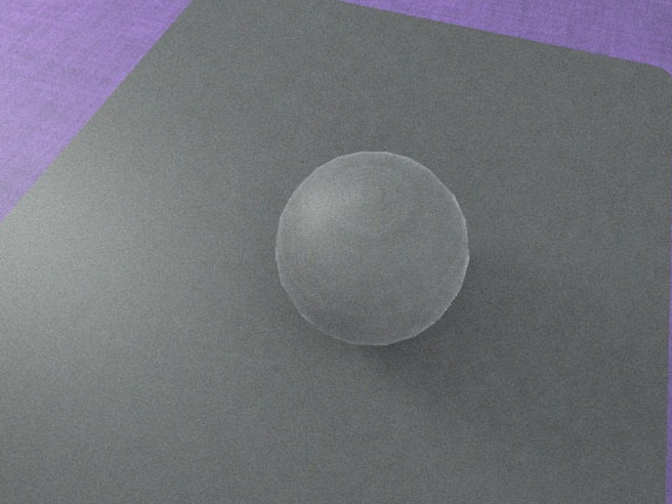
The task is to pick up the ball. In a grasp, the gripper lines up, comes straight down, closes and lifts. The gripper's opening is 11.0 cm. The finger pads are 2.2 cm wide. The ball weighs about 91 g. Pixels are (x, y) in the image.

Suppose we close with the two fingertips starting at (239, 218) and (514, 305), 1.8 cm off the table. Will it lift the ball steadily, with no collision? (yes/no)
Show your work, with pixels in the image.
Way in: clear.
The fingers overlap it by 4.8 cm from their tips.
Width at the pads: 6.6 cm
Once gripped, the pads press on it head-on.
Weight: about 91 g
Center of mass: (372, 247), 0.2 cm horizontally from the middle of where it's gripped
The pads can hold that.
Answer: yes
